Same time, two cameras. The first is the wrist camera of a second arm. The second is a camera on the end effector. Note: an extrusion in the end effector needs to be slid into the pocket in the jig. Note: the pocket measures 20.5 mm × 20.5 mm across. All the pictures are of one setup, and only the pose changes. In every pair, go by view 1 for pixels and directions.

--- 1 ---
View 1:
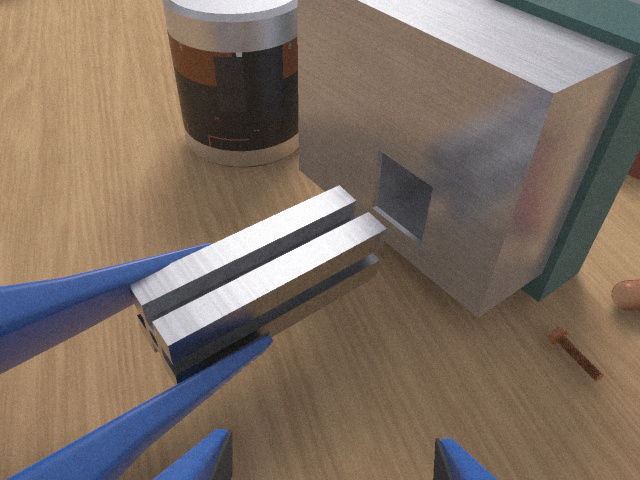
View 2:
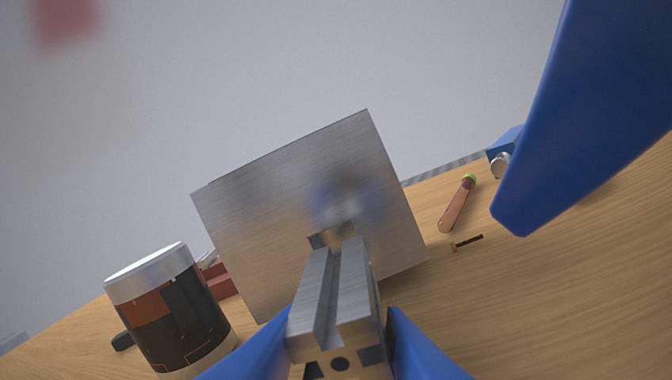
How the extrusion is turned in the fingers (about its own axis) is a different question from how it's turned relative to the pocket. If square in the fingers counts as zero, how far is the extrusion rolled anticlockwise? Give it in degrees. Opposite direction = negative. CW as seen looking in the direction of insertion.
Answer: +21

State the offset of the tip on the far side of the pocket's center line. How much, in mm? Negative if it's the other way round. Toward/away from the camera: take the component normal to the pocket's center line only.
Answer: -0.1

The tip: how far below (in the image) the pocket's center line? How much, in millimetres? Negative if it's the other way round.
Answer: +2.9
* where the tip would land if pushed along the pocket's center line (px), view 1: [404, 207]

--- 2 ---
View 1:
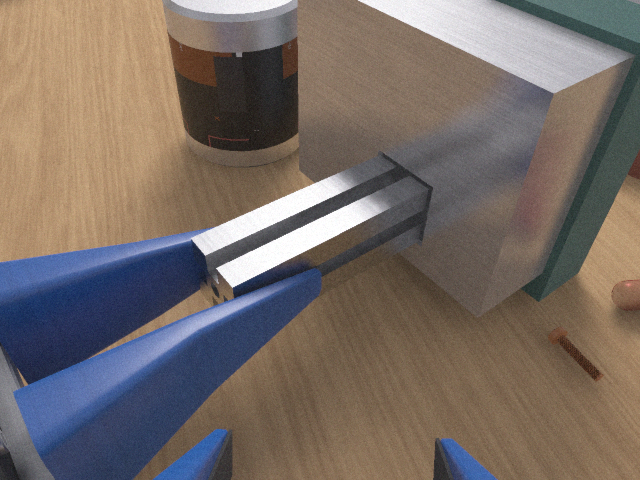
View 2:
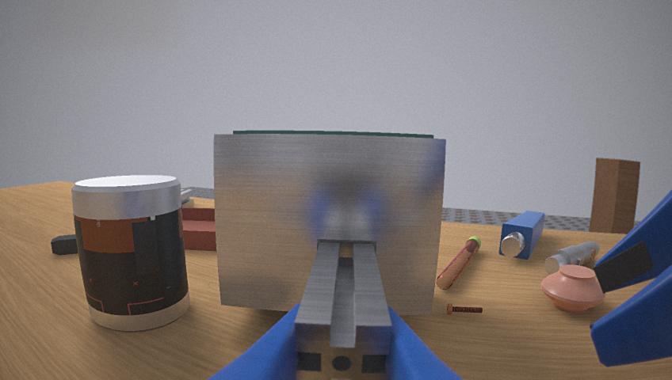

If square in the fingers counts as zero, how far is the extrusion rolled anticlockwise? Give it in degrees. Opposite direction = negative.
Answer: 0

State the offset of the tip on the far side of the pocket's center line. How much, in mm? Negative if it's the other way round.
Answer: +0.1

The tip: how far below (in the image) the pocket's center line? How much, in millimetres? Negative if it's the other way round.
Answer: -0.2
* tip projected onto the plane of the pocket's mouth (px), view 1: [399, 198]

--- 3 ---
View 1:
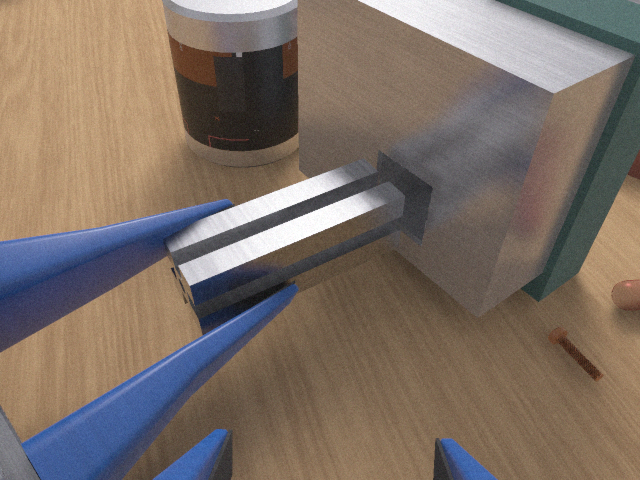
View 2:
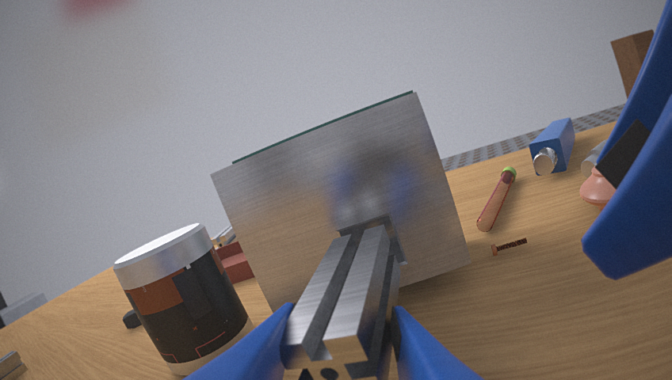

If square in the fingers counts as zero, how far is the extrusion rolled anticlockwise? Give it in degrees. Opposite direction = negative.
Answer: +23

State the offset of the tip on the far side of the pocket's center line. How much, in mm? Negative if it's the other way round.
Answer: +1.4

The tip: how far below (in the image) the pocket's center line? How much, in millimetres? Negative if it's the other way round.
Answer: -1.3
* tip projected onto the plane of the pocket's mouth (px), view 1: [395, 195]

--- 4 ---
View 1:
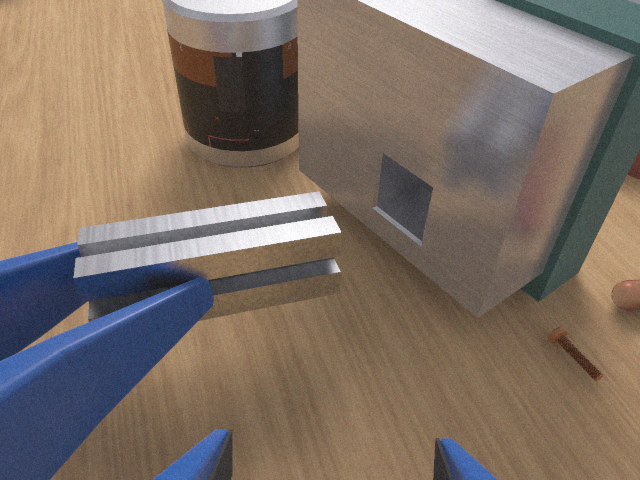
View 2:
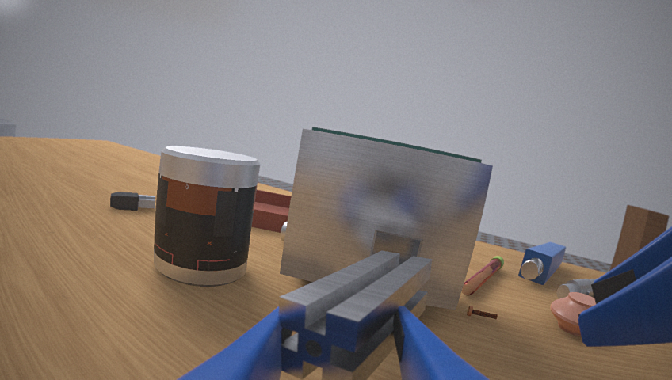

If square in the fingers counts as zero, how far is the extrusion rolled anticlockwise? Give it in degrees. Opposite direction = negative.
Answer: -3

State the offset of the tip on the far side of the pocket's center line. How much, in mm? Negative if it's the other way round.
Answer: -2.6

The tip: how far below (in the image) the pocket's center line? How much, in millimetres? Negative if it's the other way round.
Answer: +1.8
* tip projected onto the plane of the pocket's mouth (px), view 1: [407, 201]
